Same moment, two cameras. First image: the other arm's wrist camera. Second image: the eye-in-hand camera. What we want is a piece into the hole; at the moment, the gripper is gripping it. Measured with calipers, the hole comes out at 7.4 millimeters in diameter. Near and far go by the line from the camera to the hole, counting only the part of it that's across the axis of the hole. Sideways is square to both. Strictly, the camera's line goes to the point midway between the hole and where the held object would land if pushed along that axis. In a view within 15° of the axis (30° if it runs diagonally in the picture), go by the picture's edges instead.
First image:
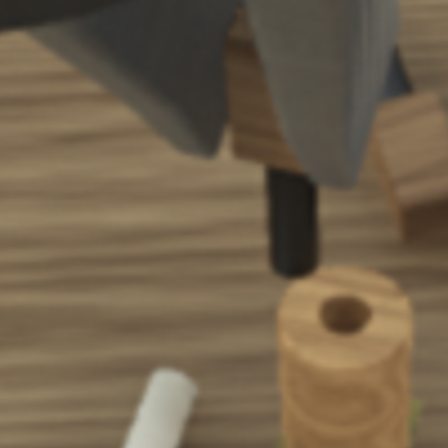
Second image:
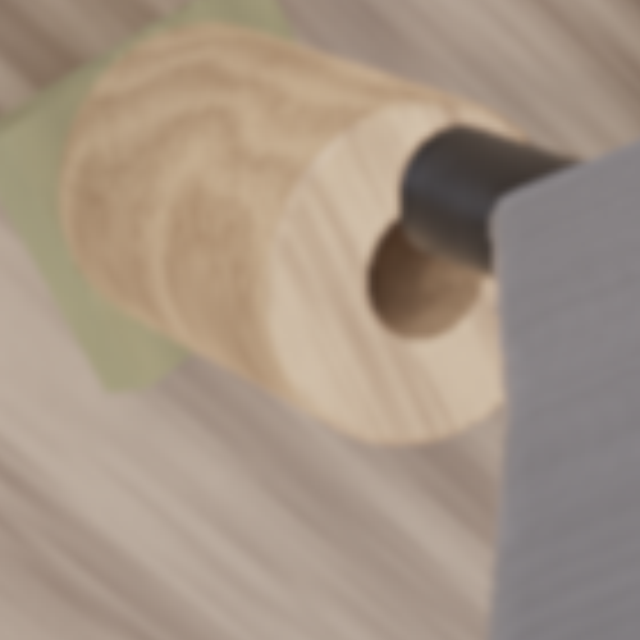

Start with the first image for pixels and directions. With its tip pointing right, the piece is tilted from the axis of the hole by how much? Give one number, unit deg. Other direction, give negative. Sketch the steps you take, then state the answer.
Tip at (295,264)
20 mm back along its center line: (290,162)
If it were straight, that would be at (291,163)
The difference has a component of 0.7 px left
At about 7.81 px/mm, that's 0.7 / 7.81 = 0.1 mm
Its rear end leans asin(0.1 / 20) = 0° that way
Answer: 0

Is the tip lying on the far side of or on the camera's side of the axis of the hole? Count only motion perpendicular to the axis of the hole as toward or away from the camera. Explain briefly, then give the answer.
The first image: tip at (295,264), hole at (344,314)
The second image: tip at (448,188), hole at (426,272)
Let g be the gap along the axis, d the offset away from the first image's camera, and s the offset to the right in the first image
s ≈ -6.7 mm
In the first image it looks 6.9 mm out along the axis: 0.64 g + 0.77 d + 0.01 s = 6.9
In the second image it looks -4.3 mm across the axis (down is positive): -0.96 d + 0.3 s = -4.3
Solving: g = 8.0 mm, d = 2.4 mm
Answer: Far side
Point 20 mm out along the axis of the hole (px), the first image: (344,217)
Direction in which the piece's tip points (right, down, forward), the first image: [-0.05, 0.59, 0.80]
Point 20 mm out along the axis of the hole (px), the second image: (626,359)
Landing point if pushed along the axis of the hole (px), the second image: (375,160)
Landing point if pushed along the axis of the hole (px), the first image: (296,301)
